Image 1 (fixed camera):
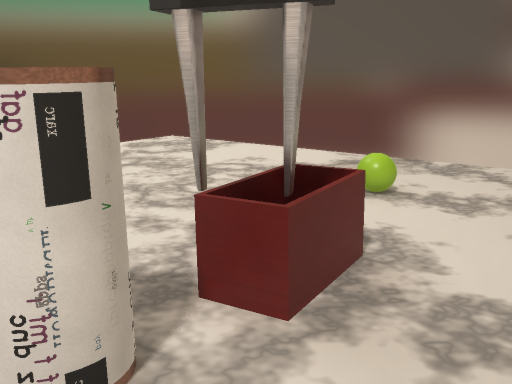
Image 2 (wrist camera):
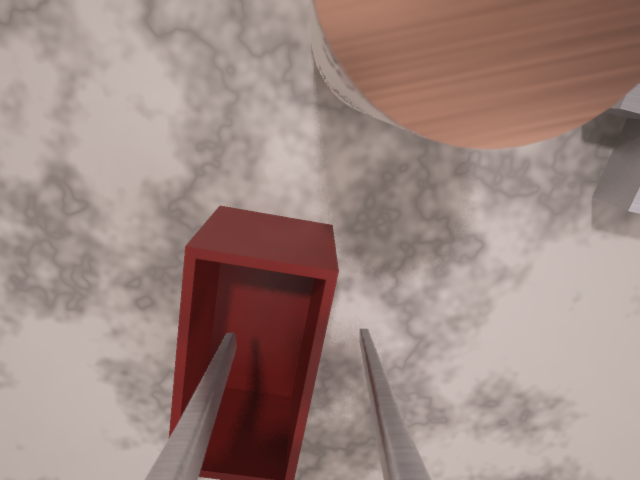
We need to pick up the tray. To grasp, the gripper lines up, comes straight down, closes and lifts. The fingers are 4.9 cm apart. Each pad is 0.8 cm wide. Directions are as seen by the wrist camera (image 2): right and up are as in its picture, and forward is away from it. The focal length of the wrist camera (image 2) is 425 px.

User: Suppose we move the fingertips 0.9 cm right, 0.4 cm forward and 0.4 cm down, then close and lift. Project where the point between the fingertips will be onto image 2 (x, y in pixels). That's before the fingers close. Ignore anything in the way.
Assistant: [321, 344]

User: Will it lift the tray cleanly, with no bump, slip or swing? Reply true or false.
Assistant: true

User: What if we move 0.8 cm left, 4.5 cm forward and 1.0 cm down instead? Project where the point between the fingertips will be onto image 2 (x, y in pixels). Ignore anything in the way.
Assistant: [286, 337]

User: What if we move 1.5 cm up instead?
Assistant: [297, 299]

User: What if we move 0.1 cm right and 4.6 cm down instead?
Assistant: [299, 454]

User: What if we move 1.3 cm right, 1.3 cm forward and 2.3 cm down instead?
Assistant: [330, 383]
